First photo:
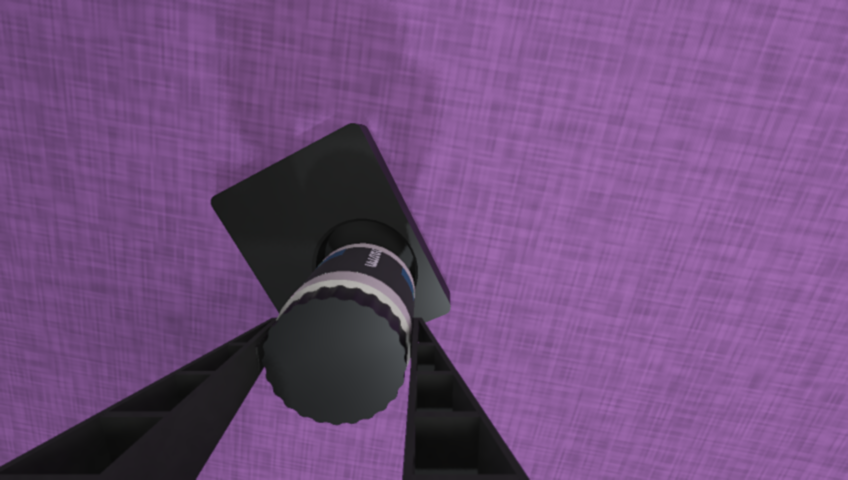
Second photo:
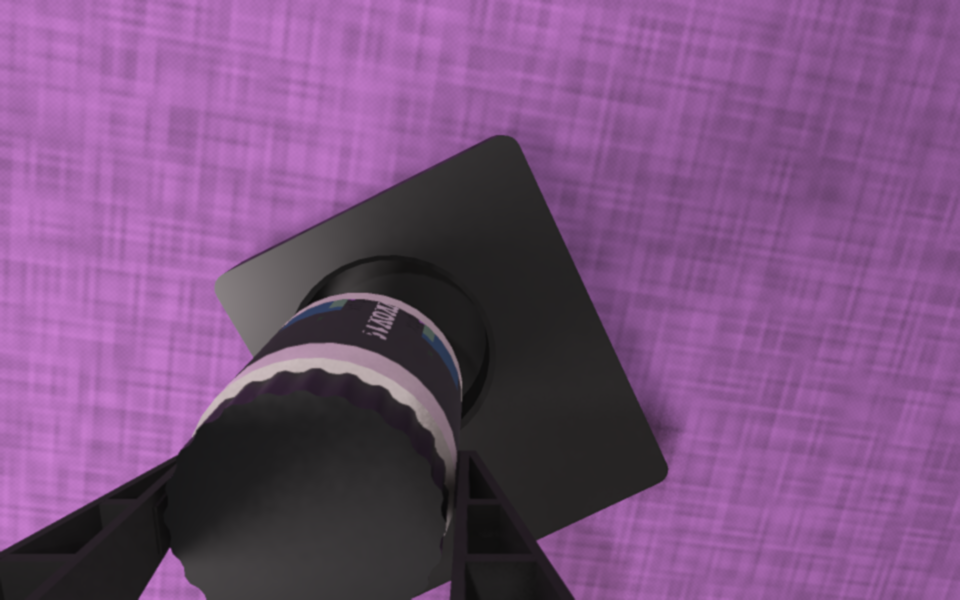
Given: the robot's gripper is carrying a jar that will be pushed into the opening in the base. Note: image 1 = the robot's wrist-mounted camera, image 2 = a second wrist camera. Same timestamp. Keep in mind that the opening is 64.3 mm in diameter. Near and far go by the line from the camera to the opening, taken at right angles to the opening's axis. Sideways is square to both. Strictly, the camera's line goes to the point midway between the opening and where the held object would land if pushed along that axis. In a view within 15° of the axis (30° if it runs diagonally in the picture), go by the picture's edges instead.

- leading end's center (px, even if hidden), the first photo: (364, 291)
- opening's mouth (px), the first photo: (364, 271)
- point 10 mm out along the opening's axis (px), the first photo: (361, 276)
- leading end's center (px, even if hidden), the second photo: (363, 386)
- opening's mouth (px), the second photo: (391, 358)
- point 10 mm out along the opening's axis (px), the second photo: (389, 367)
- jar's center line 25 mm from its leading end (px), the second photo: (348, 422)
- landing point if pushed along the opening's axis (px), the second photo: (373, 355)
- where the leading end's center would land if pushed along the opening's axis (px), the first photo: (374, 272)
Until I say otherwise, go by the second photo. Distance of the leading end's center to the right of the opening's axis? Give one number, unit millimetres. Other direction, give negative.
-6.2
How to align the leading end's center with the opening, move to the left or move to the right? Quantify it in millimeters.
6.2 mm right
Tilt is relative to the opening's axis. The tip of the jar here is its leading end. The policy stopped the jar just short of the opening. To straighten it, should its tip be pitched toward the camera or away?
Its tip should be pitched away from the camera.
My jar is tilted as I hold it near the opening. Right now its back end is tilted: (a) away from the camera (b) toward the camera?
a
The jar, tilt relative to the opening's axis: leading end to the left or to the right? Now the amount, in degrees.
3 degrees right
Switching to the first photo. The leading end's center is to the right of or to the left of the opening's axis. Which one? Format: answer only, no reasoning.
right
